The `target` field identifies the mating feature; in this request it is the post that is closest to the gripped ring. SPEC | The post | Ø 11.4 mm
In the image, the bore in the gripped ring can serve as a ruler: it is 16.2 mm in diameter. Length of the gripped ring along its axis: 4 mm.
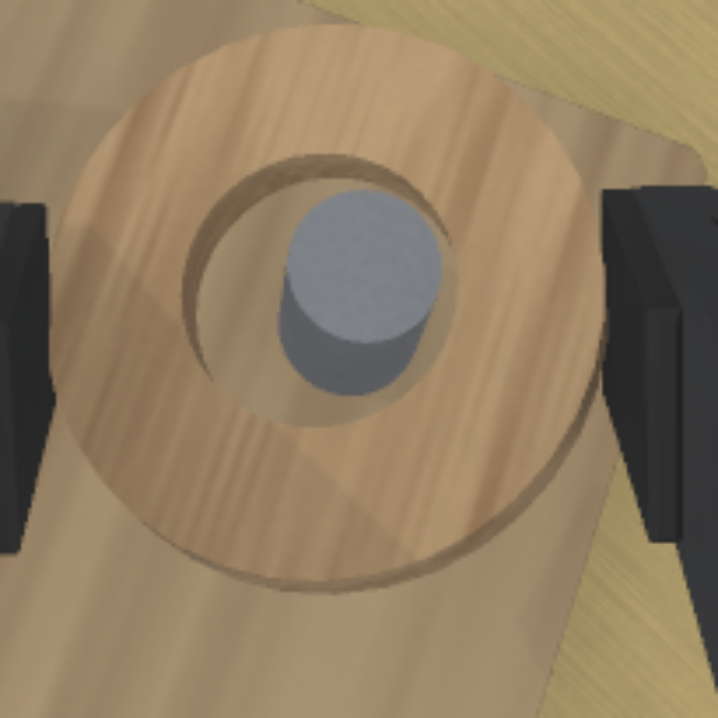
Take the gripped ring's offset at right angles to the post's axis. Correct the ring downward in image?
No
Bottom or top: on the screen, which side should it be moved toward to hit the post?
top
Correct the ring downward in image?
No
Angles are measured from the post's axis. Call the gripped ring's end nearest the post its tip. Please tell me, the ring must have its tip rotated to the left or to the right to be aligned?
To the left.
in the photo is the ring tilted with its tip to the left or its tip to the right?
right
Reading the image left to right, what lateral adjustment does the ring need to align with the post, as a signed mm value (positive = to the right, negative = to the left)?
+4 mm
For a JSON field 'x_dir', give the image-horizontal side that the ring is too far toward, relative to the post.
left
